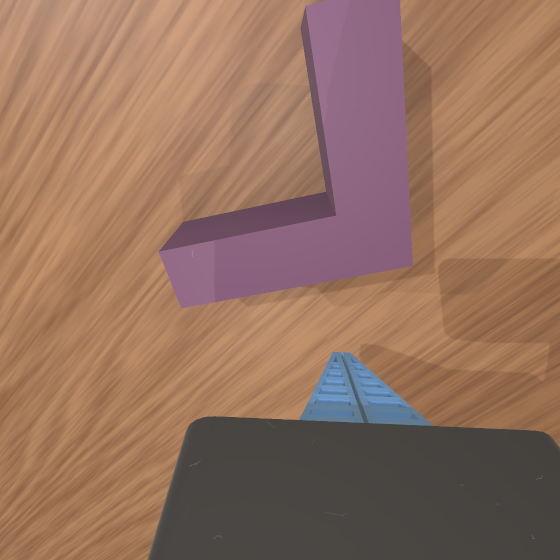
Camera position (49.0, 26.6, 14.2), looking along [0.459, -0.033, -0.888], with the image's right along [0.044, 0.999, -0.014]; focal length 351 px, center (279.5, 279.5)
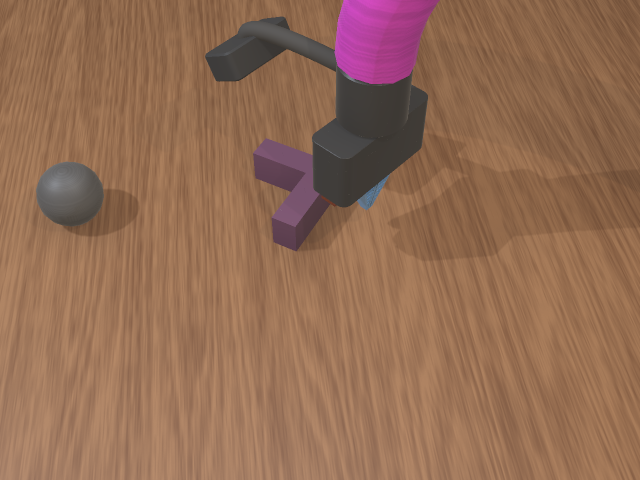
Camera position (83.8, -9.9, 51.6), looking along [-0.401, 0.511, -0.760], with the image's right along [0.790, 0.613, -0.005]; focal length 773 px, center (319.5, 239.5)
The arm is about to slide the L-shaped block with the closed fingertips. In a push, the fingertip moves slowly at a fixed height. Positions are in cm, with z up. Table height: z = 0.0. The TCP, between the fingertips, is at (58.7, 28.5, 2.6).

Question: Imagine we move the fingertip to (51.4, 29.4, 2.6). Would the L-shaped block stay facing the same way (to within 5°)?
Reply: No
